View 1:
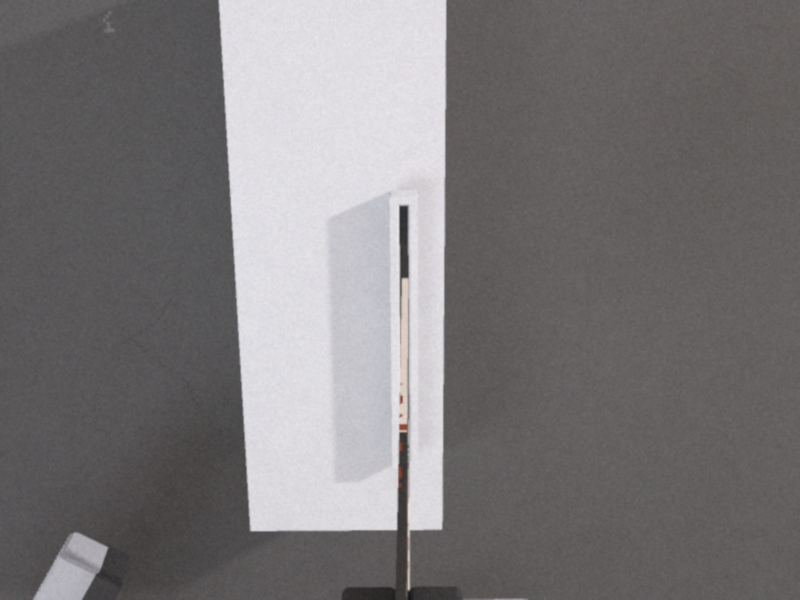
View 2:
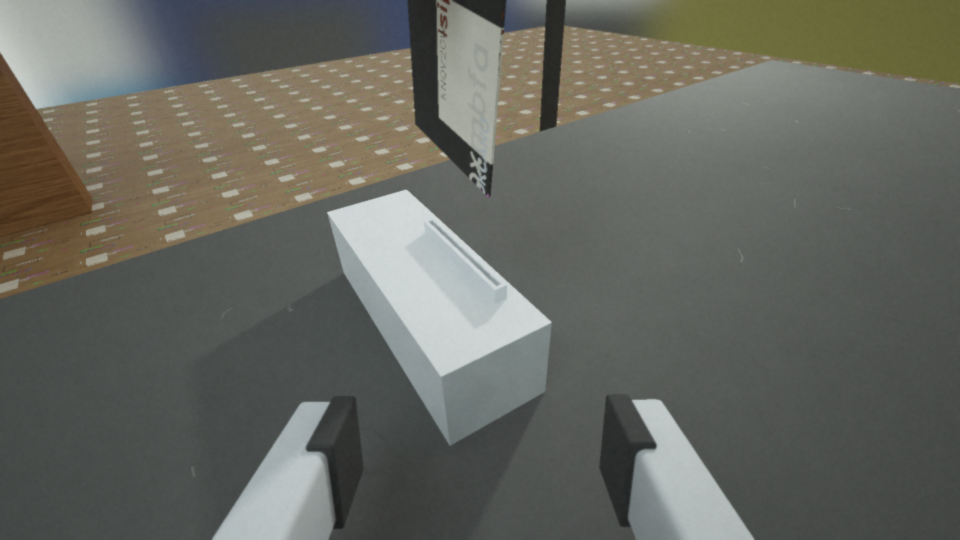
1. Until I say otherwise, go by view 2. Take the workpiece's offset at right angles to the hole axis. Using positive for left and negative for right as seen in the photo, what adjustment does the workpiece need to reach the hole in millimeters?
-2 mm

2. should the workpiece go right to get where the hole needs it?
yes

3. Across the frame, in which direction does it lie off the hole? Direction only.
left

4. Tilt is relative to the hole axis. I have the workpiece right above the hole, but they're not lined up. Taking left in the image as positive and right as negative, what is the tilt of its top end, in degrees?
-4°

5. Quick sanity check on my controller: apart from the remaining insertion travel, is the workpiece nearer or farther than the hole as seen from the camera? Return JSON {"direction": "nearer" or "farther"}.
{"direction": "farther"}

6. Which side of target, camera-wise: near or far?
Far.

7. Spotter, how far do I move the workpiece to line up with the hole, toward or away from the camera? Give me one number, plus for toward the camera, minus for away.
+4 mm

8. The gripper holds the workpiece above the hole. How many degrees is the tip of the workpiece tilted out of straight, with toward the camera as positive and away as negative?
-9°

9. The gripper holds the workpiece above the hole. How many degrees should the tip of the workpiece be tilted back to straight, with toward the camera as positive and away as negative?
+9°

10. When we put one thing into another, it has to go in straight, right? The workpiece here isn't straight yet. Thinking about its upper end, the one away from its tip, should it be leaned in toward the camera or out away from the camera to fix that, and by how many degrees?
Out away from the camera, 9 degrees.
